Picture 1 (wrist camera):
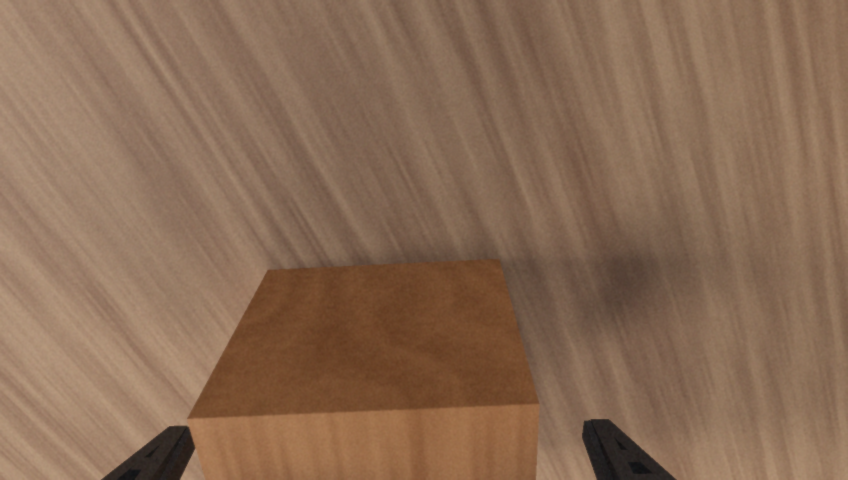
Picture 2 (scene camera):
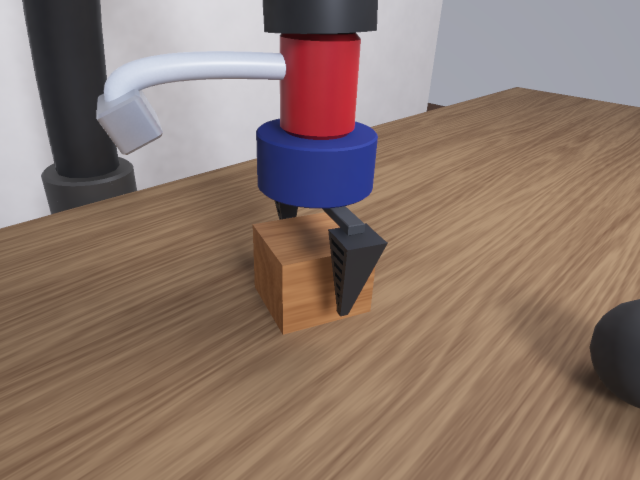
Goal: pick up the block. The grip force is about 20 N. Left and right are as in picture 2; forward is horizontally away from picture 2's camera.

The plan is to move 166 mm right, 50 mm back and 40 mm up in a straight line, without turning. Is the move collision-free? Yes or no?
No
